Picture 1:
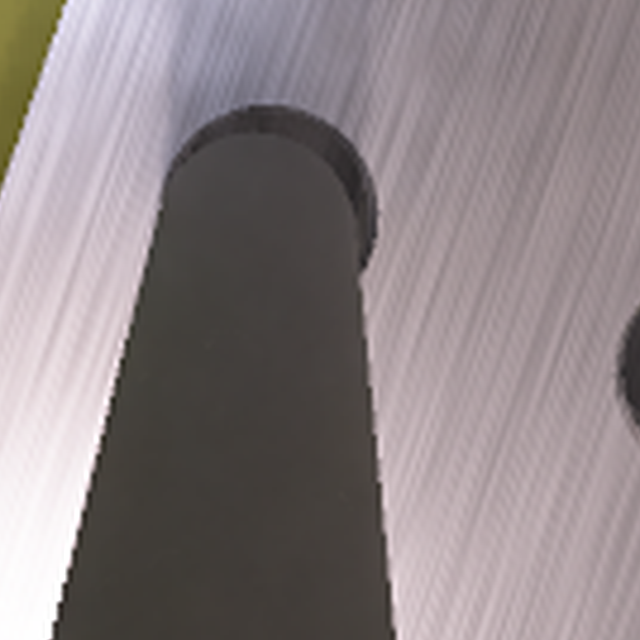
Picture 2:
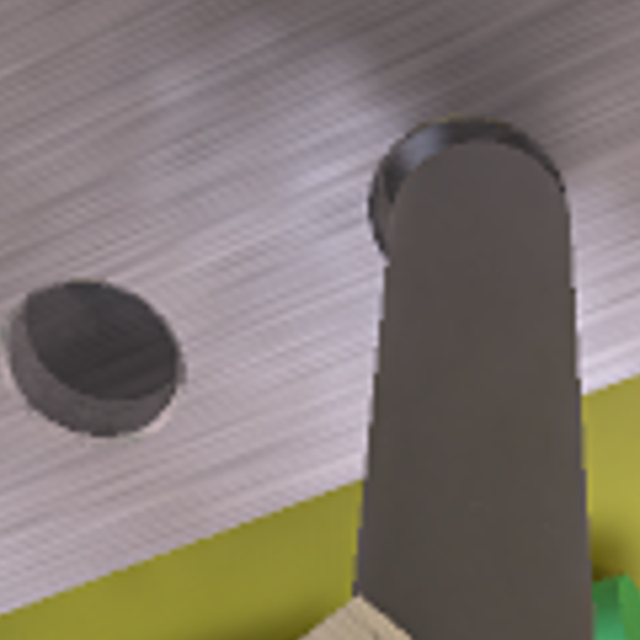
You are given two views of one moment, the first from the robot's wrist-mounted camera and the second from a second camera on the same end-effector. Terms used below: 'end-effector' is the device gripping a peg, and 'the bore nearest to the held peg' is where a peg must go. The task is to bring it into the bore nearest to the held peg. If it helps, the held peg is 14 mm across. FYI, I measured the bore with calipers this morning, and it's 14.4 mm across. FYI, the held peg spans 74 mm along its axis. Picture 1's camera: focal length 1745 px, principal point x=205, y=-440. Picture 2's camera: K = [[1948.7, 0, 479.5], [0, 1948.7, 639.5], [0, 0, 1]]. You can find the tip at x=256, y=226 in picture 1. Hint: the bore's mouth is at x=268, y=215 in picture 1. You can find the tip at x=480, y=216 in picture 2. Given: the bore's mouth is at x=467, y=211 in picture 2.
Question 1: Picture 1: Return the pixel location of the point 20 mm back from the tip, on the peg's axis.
x=248, y=335
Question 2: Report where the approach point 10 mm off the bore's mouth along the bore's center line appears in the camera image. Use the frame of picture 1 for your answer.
x=274, y=267
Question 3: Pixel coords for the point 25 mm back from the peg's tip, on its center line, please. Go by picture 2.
x=477, y=380
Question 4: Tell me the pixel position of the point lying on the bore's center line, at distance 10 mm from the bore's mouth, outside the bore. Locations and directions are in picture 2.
x=462, y=264
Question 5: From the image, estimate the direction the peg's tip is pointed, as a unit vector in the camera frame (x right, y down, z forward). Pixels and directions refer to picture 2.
[0.01, -0.62, 0.79]
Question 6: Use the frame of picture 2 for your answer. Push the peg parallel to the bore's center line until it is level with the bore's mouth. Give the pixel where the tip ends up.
x=480, y=214
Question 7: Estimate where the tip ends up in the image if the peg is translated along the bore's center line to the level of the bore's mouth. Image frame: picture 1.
x=256, y=223
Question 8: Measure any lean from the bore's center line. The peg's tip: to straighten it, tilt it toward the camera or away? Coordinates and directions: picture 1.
Toward, by 1.5°.
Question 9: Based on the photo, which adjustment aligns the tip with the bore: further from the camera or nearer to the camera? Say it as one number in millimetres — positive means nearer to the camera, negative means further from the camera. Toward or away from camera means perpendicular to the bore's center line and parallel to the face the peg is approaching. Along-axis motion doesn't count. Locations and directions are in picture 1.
1
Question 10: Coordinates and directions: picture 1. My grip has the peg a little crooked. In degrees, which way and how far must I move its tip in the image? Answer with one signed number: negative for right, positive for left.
3.0°
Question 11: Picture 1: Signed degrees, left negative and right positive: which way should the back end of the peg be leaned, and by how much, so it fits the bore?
+3.0°
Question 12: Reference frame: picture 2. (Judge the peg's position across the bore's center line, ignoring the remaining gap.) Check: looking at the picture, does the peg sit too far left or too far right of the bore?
Too far right
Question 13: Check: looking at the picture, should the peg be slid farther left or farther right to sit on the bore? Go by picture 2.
Farther left
